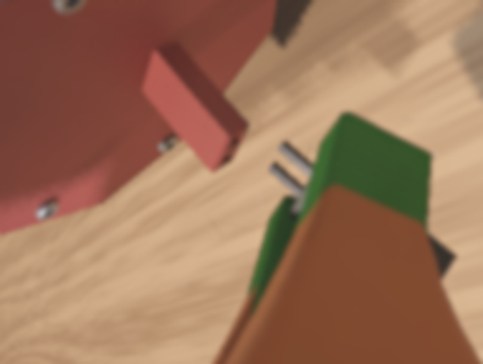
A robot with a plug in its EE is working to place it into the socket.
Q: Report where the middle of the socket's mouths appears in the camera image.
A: (231, 150)
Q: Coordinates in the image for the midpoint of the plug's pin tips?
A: (276, 155)
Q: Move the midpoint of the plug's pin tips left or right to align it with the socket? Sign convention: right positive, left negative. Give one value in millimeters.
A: -4.9
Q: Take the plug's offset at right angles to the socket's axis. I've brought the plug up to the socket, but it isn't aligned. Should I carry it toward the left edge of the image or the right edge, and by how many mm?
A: The left edge, 4.9 mm
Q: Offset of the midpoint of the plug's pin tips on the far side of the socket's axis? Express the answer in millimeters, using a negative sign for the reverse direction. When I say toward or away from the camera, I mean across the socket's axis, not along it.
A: -3.7
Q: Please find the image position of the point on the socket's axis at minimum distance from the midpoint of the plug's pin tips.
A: (258, 180)
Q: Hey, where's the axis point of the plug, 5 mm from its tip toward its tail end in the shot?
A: (299, 175)
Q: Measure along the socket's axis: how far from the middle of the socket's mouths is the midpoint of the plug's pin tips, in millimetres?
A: 6.9 mm
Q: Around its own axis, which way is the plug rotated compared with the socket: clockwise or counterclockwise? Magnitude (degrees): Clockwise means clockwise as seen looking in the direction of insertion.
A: Hard to tell from this view: probably between 21 degrees clockwise and 8 degrees counterclockwise. A closer look or another angle would help.
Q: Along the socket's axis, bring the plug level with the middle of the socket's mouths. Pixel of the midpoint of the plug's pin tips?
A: (248, 124)
